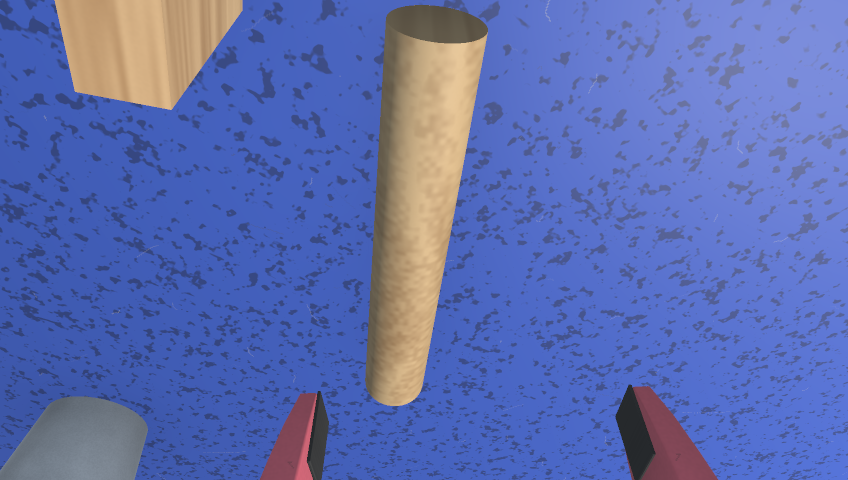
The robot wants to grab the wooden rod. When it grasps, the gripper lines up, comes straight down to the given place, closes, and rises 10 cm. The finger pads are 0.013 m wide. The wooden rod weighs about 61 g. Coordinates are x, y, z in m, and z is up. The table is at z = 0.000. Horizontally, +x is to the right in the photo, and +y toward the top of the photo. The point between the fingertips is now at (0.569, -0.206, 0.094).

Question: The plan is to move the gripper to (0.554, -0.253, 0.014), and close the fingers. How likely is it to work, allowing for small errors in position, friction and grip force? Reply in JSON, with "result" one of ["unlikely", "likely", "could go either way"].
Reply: {"result": "likely"}
